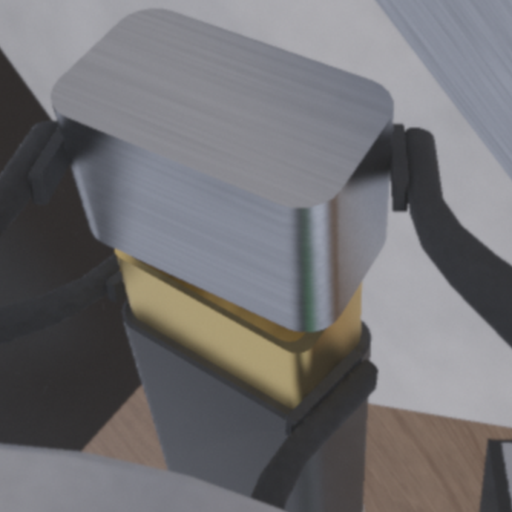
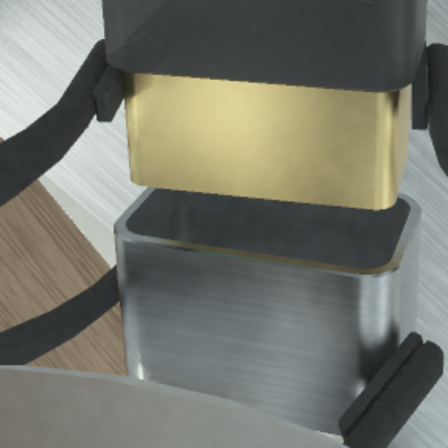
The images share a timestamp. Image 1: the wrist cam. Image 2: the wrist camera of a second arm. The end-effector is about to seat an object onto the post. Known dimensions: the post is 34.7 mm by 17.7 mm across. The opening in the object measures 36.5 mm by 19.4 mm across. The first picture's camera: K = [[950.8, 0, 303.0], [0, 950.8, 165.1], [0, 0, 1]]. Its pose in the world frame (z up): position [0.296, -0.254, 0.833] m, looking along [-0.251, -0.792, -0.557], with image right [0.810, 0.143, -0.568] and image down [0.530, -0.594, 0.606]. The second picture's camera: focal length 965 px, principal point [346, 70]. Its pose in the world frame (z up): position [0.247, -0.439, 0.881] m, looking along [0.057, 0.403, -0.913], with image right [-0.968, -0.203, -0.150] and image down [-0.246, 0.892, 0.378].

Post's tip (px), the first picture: [236, 260]
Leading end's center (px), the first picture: [237, 227]
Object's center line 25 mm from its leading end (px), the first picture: [220, 98]
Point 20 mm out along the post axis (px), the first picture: [225, 168]
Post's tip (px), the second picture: [272, 165]
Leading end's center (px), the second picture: [270, 214]
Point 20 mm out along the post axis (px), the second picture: [275, 292]
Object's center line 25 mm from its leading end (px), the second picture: [273, 364]
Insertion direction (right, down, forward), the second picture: [0.01, -0.93, -0.37]
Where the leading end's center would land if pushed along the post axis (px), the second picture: [269, 164]
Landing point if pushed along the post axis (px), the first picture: [241, 260]
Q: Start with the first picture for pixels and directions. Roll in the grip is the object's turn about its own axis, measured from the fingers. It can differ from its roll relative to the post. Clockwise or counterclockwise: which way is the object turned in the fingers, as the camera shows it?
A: clockwise
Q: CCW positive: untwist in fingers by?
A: +26°
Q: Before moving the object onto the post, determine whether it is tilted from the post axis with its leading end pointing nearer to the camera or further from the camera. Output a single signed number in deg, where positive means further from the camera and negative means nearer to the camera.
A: 0
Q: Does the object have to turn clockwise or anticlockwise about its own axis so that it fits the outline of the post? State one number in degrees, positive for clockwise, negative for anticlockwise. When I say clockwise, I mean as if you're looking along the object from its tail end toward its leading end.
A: +4
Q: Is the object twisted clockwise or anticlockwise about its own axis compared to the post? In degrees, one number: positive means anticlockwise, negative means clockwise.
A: +4
